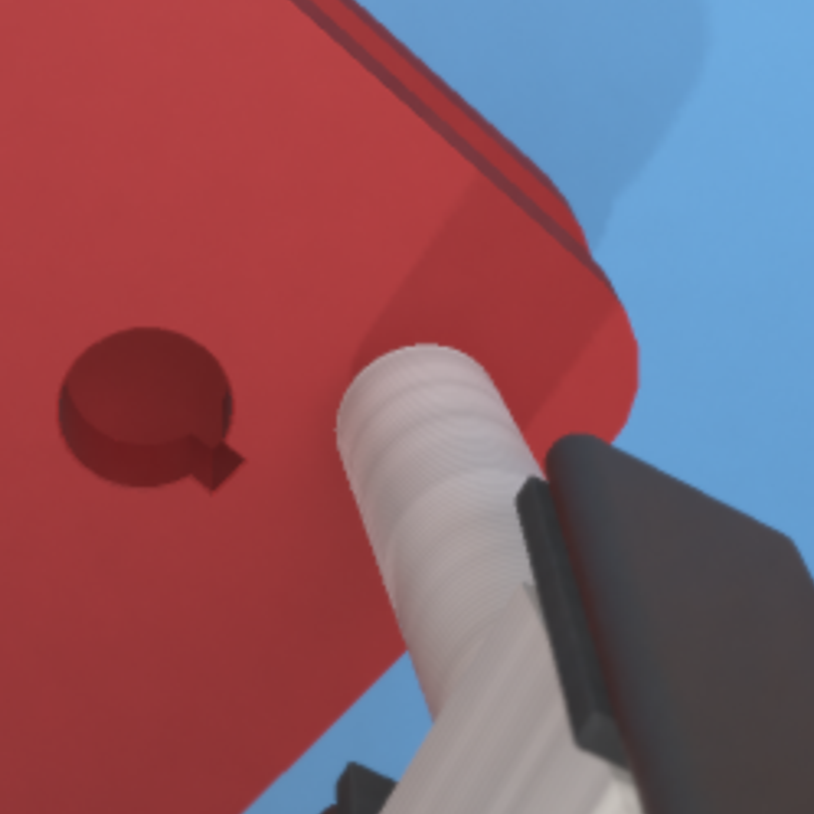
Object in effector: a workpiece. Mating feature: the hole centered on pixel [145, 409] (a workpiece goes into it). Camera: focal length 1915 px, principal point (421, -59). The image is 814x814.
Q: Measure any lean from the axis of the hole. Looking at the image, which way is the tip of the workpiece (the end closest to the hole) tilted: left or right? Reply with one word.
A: left
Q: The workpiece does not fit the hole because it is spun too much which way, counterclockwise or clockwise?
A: counterclockwise
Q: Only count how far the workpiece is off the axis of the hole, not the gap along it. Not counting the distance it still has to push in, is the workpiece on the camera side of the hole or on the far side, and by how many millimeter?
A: On the far side, 2.4 mm.
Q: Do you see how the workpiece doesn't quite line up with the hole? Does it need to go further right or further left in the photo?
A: It needs to go further left.
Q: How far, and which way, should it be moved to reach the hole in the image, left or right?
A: 22.1 mm left
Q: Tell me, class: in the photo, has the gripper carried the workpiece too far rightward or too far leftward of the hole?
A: It has carried it too far rightward.
